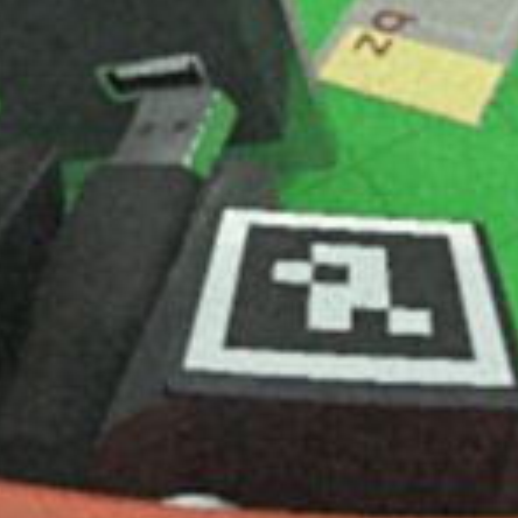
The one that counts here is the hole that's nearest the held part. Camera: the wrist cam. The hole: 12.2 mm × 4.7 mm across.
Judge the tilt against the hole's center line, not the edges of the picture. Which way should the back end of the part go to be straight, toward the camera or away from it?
Toward the camera, by 7°.
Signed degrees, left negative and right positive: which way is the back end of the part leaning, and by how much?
-12°
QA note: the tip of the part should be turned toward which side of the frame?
Left
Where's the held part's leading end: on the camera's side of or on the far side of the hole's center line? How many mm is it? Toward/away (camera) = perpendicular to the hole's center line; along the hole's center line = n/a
1.2 mm to the far side
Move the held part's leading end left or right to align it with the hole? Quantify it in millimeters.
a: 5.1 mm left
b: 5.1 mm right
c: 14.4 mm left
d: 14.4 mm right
a
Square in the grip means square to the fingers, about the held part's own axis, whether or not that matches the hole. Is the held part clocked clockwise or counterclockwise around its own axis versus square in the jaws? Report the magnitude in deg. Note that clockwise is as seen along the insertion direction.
27 degrees counterclockwise
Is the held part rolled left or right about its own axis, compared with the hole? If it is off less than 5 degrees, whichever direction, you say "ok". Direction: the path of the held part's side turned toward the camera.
left
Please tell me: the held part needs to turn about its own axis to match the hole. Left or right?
right
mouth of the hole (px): (153, 78)
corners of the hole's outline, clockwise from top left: (101, 71), (193, 59), (205, 85), (116, 95)
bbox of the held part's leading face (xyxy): [144, 87, 238, 115]
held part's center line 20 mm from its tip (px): (126, 240)
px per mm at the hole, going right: 8.0
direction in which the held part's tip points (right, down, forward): [0.29, -0.83, 0.48]
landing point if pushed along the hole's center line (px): (192, 92)
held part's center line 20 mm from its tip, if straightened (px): (165, 242)
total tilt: 14 degrees
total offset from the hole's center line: 5.3 mm
